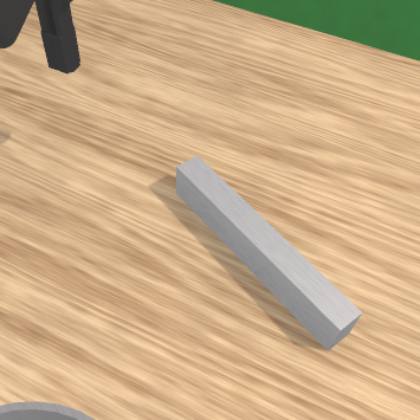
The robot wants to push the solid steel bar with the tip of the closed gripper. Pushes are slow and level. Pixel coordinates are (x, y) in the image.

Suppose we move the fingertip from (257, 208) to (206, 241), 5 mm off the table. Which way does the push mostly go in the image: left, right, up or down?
left

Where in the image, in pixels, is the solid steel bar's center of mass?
(257, 245)

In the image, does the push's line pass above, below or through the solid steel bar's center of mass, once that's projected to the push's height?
Above it

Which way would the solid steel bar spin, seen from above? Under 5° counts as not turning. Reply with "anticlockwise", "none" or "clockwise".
anticlockwise
